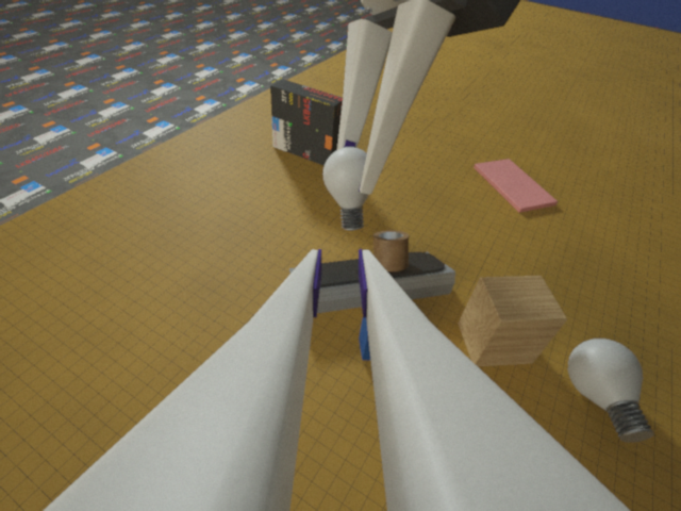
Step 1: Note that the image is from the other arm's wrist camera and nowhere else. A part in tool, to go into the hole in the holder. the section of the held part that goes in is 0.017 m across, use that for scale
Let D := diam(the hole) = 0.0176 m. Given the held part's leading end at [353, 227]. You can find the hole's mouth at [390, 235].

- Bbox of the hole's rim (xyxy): [378, 232, 403, 238]
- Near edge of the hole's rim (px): [391, 238]
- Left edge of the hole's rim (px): [378, 235]
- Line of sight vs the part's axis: 75°
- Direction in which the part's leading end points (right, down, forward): [0.07, 0.94, 0.33]
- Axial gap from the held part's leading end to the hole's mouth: 4.7 mm
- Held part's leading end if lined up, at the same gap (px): [390, 229]
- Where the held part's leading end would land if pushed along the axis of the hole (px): [353, 233]
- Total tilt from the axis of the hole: 2°
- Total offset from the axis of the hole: 28.6 mm
